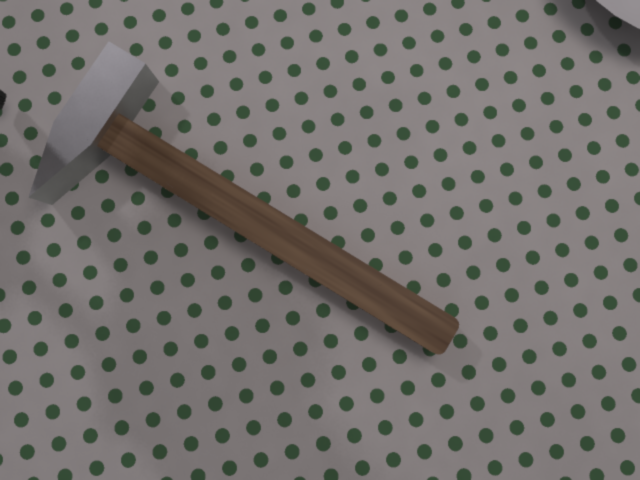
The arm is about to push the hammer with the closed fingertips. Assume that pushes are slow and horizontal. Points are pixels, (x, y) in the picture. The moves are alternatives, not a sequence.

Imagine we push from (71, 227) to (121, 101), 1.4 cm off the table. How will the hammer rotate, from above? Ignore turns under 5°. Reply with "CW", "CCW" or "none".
CW

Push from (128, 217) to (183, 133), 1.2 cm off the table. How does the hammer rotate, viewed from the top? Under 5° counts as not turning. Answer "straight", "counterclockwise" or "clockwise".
counterclockwise

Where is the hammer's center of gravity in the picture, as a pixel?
(121, 132)

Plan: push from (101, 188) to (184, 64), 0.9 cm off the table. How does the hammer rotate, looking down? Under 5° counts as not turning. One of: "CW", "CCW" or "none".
CCW

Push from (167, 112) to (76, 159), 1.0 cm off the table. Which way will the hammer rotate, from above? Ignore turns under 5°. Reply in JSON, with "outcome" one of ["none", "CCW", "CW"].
{"outcome": "CW"}

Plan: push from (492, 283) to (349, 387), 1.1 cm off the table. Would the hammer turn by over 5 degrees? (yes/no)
yes

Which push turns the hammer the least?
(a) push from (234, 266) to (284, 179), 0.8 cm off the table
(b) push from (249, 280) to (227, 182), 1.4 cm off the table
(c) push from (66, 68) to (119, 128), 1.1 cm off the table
(c)

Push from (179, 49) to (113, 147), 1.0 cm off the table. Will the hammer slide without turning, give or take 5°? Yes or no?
Yes
